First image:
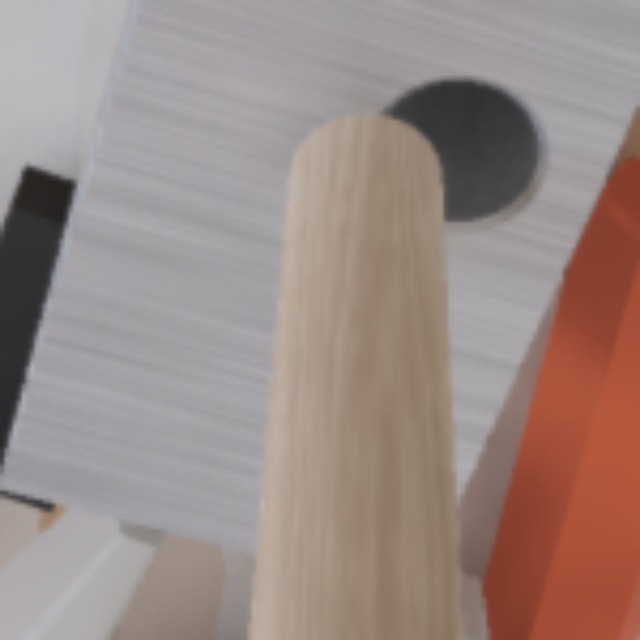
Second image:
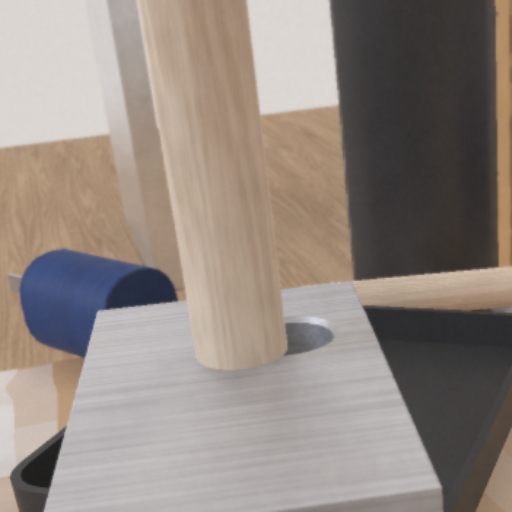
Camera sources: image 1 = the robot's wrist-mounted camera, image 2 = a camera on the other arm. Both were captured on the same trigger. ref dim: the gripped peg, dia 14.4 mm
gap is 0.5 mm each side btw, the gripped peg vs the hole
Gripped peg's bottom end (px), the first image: (365, 180)
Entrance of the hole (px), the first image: (457, 157)
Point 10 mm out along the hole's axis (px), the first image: (460, 214)
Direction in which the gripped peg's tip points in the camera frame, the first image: [0.04, -0.52, 0.85]
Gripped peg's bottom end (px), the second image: (242, 351)
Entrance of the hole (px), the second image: (286, 335)
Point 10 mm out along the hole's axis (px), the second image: (279, 276)
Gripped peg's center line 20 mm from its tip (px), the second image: (224, 227)
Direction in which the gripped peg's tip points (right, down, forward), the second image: [0.07, 0.89, 0.45]
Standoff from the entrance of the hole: 0 mm
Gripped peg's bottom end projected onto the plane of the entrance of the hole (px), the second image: (242, 352)
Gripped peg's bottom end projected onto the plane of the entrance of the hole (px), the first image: (365, 179)
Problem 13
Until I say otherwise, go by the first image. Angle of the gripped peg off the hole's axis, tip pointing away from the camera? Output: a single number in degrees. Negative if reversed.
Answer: 0
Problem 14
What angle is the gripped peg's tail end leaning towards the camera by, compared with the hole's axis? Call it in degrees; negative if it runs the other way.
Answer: 0
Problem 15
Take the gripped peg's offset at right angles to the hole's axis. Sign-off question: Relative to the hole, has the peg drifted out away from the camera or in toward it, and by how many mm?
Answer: Out away from the camera, 2 mm
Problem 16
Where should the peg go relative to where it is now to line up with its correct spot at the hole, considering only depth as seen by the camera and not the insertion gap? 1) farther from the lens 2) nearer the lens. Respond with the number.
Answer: 2
